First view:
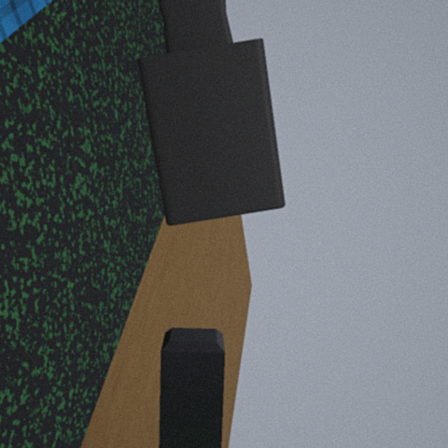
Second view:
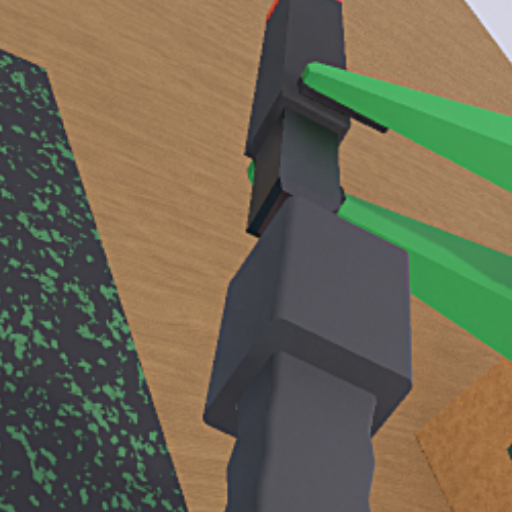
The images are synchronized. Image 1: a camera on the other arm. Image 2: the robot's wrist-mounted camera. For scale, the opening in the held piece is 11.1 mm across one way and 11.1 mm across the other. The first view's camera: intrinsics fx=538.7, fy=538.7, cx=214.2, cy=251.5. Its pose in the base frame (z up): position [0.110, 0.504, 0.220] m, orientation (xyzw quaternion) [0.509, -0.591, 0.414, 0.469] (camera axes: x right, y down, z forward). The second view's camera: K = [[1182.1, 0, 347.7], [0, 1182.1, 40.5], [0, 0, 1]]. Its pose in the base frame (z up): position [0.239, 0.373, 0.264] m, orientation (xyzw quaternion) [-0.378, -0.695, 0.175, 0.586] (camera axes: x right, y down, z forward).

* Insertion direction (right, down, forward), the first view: [-0.03, 0.99, 0.15]
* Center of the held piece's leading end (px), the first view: (224, 210)
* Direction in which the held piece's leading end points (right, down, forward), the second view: [0.03, -0.44, 0.90]
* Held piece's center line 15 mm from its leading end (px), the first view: (209, 114)
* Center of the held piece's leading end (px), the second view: (317, 270)
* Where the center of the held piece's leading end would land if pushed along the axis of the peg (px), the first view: (220, 338)

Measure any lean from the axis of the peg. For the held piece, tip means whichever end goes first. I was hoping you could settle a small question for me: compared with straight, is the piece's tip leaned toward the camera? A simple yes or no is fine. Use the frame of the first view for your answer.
No
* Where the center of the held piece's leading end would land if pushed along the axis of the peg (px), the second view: (318, 203)

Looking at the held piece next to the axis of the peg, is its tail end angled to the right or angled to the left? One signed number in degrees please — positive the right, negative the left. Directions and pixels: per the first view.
-11

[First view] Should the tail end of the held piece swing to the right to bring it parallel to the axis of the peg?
Yes
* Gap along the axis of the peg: 21 mm
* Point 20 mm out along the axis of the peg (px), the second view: (290, 287)
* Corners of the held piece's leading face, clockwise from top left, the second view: (291, 190), (413, 252), (342, 345), (224, 288)
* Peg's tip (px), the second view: (293, 223)
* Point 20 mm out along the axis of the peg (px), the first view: (197, 216)

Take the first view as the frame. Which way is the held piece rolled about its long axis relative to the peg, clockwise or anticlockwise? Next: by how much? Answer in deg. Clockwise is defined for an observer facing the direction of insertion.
1° clockwise

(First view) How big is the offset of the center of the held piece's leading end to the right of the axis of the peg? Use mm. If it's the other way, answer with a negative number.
4

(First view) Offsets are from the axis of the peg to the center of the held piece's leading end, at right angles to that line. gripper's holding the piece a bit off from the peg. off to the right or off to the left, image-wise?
to the right
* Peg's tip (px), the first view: (193, 334)

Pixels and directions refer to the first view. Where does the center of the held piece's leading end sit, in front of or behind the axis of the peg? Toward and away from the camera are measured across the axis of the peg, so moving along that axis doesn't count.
In front

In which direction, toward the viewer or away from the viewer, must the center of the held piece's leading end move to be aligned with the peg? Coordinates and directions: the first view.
Away

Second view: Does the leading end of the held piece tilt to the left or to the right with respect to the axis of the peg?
Right

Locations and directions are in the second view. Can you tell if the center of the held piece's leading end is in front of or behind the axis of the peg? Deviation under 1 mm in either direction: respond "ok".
In front
